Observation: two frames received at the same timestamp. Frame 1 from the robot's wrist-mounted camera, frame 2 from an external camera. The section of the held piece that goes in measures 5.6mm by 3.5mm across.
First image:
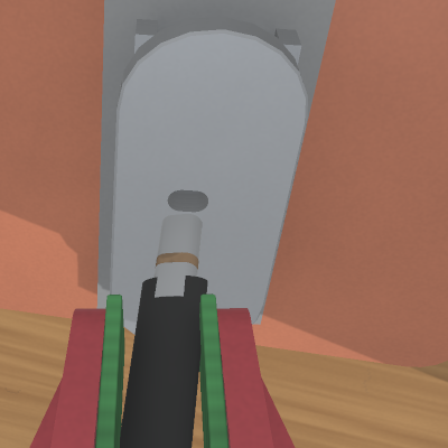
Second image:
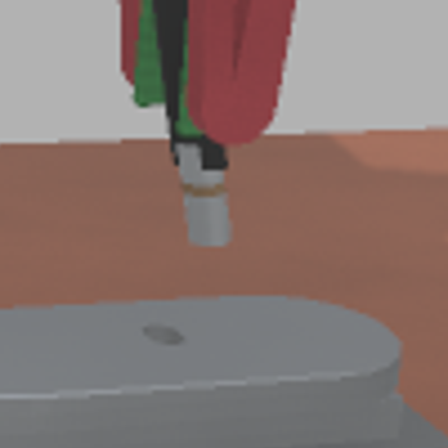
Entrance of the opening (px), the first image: (188, 201)
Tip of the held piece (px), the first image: (182, 221)
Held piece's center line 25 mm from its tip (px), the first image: (160, 399)
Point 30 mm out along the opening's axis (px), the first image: (193, 361)
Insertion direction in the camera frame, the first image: [0.02, -0.57, 0.82]
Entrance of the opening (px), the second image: (163, 334)
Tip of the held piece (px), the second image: (210, 241)
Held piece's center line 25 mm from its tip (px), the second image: (183, 42)
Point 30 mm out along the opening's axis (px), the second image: (194, 95)
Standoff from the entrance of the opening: 11.1 mm
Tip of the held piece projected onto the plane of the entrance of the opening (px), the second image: (199, 327)
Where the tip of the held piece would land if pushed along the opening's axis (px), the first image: (181, 173)
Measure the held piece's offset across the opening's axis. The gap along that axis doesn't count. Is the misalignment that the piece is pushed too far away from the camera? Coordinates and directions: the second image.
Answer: Yes
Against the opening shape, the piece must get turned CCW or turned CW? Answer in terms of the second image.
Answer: CW
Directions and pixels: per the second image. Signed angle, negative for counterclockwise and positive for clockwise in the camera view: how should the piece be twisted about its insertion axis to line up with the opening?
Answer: 20°
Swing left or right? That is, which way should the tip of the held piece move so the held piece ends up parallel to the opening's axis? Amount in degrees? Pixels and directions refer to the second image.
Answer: Left, 14°
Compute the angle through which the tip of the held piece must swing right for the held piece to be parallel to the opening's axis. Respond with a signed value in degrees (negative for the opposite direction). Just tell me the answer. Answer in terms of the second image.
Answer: -14
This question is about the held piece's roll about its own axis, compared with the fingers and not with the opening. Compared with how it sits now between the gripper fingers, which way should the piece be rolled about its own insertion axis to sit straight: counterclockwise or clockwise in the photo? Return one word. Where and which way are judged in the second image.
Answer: clockwise
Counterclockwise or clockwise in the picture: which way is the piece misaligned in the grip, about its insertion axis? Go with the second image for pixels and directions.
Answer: counterclockwise
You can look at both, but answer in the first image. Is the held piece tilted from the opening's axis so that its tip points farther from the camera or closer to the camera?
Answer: Closer
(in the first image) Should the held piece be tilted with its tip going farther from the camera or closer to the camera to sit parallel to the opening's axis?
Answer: Farther
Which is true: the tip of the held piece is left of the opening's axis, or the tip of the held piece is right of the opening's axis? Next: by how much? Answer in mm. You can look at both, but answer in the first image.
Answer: Left, 0.9 mm
